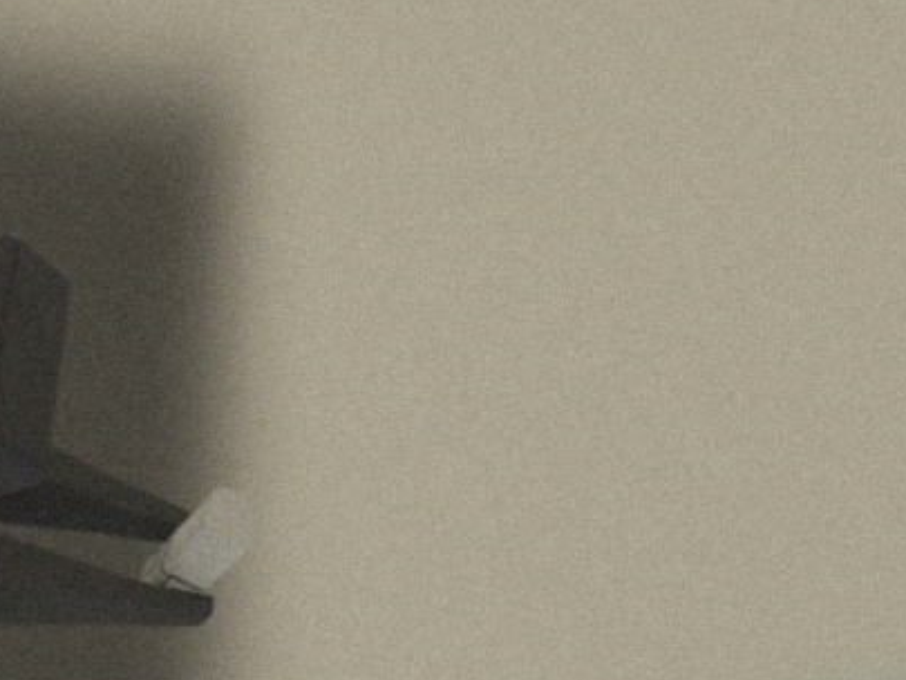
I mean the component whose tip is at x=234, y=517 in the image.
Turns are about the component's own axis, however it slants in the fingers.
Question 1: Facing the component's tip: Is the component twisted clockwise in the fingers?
Yes

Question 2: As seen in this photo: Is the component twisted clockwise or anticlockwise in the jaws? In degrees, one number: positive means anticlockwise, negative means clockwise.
-16
